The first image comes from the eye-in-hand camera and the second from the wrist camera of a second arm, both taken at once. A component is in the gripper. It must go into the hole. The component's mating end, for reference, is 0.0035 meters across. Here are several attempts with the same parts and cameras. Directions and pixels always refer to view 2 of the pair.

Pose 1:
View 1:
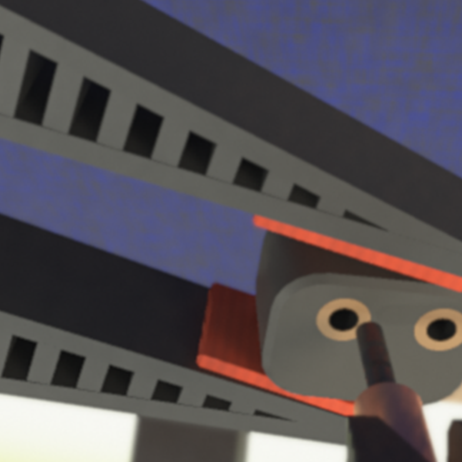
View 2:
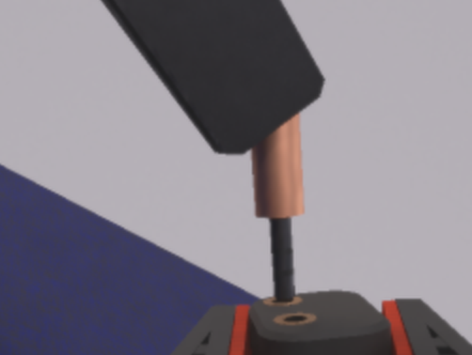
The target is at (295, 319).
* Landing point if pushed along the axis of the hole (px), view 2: (285, 315)

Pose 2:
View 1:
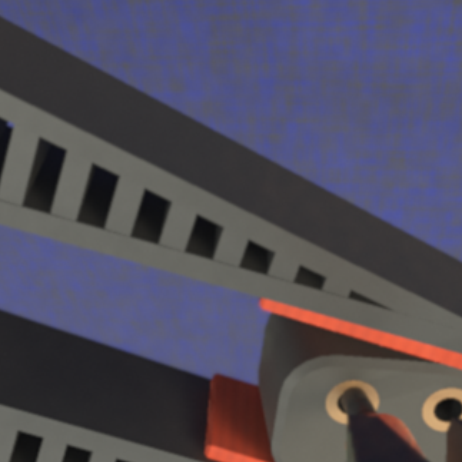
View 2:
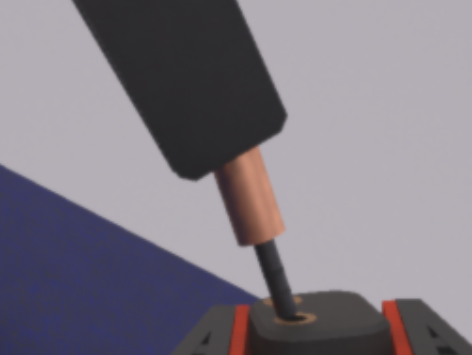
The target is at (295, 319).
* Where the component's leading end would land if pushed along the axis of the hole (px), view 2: (288, 319)

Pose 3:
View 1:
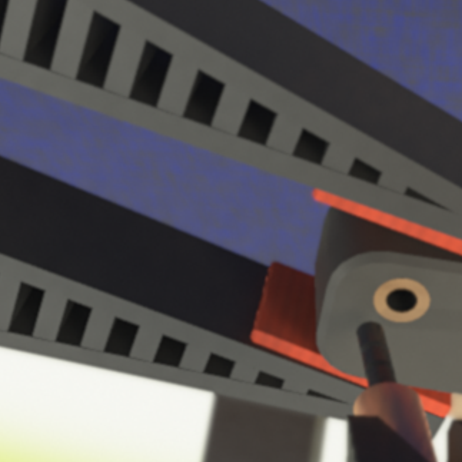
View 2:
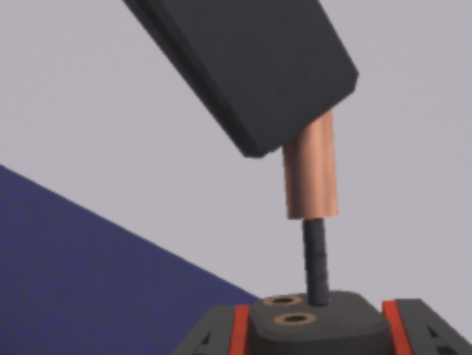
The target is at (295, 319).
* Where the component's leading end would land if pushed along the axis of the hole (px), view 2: (319, 322)

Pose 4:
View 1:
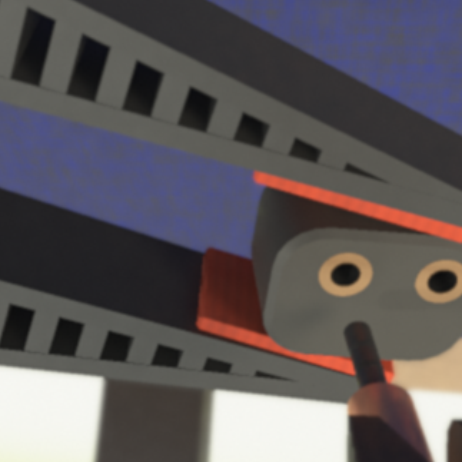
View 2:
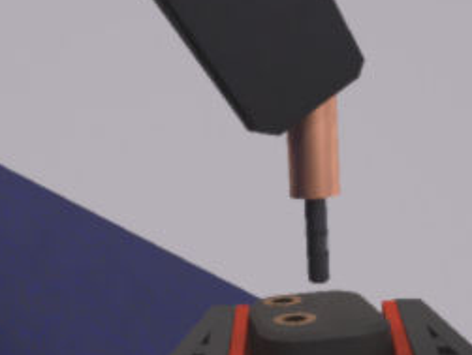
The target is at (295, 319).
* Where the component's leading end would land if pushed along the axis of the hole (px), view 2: (320, 314)
